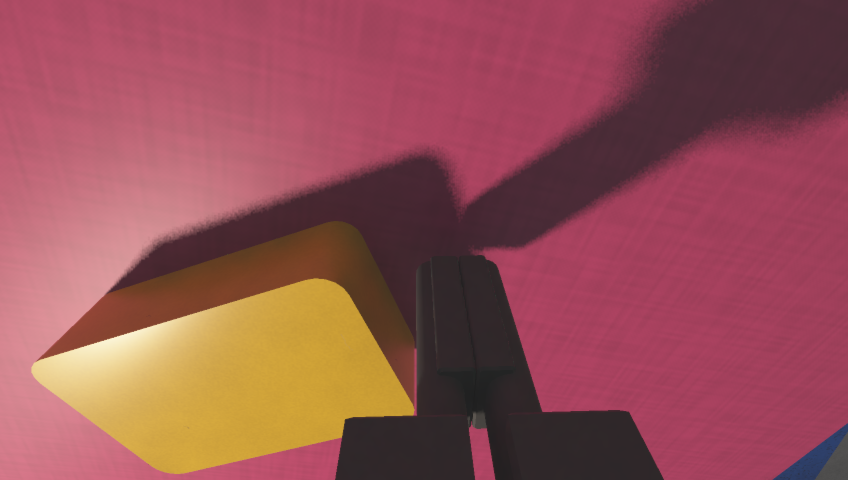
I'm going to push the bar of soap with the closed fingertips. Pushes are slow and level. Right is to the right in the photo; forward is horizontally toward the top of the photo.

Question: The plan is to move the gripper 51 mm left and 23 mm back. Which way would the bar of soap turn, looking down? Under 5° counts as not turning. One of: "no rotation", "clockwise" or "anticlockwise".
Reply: no rotation
